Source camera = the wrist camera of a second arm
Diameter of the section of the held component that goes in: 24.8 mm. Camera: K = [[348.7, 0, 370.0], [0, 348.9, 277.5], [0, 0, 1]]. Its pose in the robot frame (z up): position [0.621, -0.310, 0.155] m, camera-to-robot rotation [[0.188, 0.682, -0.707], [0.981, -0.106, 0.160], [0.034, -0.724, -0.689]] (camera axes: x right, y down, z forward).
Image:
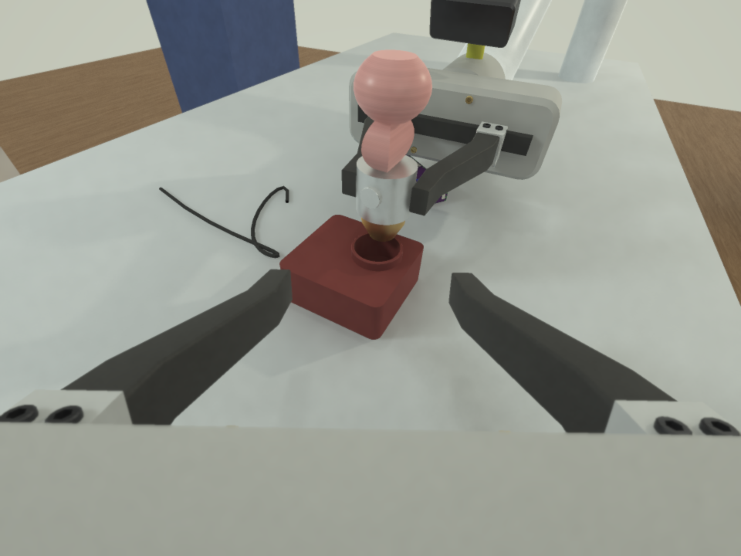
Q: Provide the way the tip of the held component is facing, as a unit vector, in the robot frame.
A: [0.00, 0.00, -1.00]
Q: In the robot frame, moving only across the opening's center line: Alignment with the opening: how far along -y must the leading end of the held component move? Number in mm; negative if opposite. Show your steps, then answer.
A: Move right ≈ -2.4 mm, along [0.25, 0.97, 0.00]
Move to the far side ≈ -10.7 mm, along [-0.97, 0.25, 0.00]
y: -2.4 × 0.97 + -10.7 × 0.25 = -5.0 mm
Answer: 5.0
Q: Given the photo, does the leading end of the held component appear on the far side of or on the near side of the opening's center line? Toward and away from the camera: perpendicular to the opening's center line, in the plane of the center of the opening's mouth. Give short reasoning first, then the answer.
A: Tip at (382, 233), opening at (377, 246)
Gap along the axis ≈ 1.1 mm
Pushed straight in, it lands at (382, 235)
Its miss has a component of 11.4 px to the far side
Scale that way ≈ 1.06 px/mm
Offset = 11.4 / 1.06 = 10.8 mm
Answer: far side
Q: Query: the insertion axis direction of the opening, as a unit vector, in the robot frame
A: [0.00, 0.00, -1.00]
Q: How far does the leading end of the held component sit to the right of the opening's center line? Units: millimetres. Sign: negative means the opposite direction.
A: 2.4
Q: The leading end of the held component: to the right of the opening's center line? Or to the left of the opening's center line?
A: right
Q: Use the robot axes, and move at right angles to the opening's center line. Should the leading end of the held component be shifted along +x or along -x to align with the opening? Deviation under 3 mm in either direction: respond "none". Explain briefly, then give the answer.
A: Move right ≈ -2.4 mm, along [0.25, 0.97, 0.00]
Move to the far side ≈ -10.7 mm, along [-0.97, 0.25, 0.00]
x: -2.4 × 0.25 + -10.7 × -0.97 = 9.8 mm
Answer: +x
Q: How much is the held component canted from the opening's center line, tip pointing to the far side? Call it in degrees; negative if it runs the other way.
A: 0
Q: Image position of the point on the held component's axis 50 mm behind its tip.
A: (388, 150)
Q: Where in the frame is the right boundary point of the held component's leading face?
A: (394, 234)
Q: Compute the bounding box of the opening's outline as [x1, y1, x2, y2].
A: [354, 232, 400, 261]
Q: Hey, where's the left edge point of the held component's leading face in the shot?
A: (369, 233)
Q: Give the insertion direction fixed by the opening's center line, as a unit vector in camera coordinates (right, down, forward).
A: [-0.03, 0.72, 0.69]
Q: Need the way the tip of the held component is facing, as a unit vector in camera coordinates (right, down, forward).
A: [-0.03, 0.72, 0.69]
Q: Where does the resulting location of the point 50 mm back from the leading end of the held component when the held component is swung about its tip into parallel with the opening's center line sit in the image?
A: (388, 150)
